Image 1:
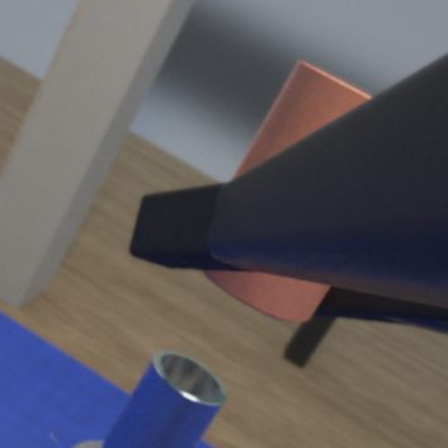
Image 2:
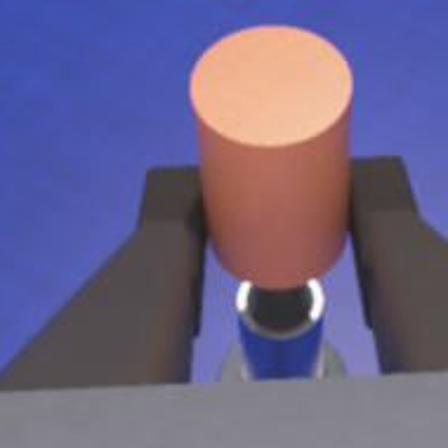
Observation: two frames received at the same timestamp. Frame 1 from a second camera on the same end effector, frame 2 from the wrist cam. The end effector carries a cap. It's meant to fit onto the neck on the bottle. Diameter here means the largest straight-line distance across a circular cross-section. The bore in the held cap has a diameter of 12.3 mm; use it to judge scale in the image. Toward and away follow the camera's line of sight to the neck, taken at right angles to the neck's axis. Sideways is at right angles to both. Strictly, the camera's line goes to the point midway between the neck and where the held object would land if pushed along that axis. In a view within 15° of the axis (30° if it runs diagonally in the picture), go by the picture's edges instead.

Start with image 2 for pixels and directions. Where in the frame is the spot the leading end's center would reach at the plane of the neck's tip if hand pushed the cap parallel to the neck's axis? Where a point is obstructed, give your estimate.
[280, 301]
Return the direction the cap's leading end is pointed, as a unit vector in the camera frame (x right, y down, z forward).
[0.04, 0.65, 0.76]
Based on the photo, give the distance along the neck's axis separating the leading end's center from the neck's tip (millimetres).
14.1 mm
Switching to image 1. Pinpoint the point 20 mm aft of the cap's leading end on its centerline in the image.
[342, 131]
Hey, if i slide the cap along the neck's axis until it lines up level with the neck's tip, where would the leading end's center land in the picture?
[191, 377]
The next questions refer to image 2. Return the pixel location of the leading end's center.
[278, 231]
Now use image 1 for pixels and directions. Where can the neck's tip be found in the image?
[190, 375]
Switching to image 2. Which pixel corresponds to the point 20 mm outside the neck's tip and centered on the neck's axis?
[276, 197]
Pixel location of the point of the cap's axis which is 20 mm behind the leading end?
[272, 113]
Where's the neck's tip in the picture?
[280, 300]
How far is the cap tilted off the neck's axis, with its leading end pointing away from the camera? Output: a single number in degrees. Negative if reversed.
0
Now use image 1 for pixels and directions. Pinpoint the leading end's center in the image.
[249, 283]
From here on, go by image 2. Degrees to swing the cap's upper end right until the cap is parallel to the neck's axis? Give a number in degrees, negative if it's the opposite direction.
+1
